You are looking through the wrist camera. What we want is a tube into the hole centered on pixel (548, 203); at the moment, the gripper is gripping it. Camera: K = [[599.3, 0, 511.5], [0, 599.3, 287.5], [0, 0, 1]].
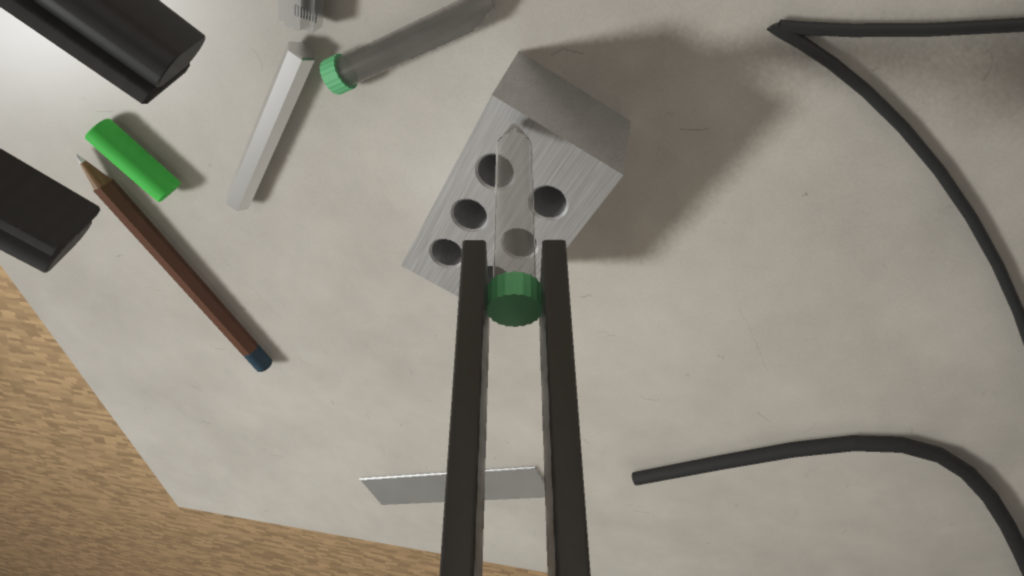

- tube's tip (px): [514, 126]
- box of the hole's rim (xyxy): [530, 187, 566, 218]
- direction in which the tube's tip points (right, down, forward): [0.00, -0.79, 0.62]
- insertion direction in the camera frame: [0.21, -0.62, 0.76]
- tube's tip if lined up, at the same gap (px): [547, 206]
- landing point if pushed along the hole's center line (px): [515, 123]
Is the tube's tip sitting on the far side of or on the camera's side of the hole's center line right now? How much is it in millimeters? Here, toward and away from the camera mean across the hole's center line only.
camera's side, 19.7 mm
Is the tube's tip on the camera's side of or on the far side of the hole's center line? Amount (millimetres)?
camera's side, 19.7 mm
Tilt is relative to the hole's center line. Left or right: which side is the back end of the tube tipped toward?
Right
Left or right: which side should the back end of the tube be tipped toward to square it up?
Left
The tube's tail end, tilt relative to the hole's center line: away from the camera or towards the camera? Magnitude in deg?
away, 9°
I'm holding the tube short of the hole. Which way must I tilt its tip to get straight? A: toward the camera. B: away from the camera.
B
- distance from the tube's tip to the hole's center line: 25.8 mm
